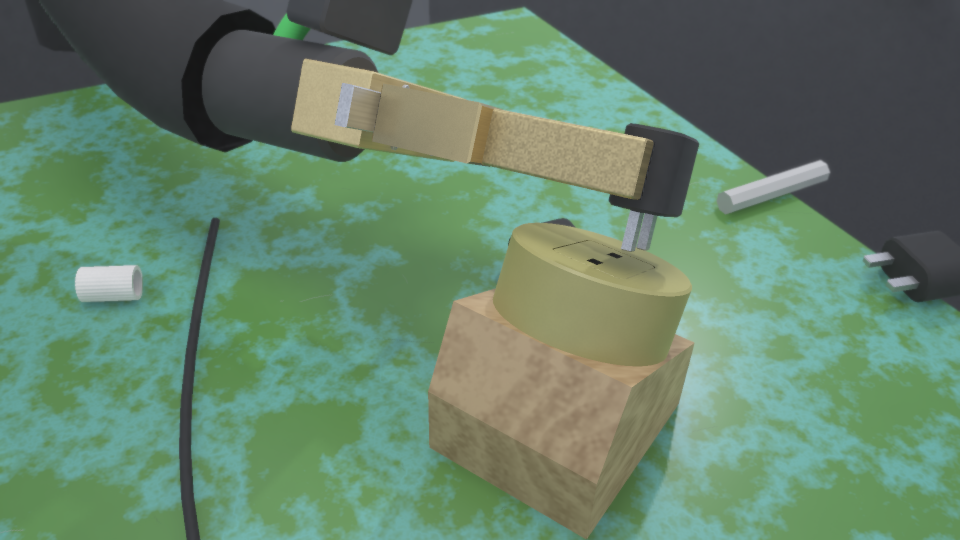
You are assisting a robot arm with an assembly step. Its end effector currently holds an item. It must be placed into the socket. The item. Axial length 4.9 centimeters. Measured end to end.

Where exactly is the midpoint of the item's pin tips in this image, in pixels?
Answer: x=635, y=250
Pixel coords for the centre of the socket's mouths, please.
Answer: x=605, y=258
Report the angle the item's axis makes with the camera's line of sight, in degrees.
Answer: 84.9°
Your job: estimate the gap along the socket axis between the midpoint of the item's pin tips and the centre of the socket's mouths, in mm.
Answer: 7.8 mm
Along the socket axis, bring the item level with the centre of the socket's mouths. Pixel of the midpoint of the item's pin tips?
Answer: x=629, y=267
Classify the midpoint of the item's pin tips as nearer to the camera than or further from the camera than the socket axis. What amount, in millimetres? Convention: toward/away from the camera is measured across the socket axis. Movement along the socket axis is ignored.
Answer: Nearer, 1.9 mm
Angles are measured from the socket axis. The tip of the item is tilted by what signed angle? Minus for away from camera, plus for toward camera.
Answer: +7.6°
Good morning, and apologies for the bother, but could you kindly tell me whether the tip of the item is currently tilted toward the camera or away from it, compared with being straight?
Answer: Toward
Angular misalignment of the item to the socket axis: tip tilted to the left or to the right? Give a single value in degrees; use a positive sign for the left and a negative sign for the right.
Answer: -5.1
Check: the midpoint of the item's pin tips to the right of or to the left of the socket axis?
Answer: Right
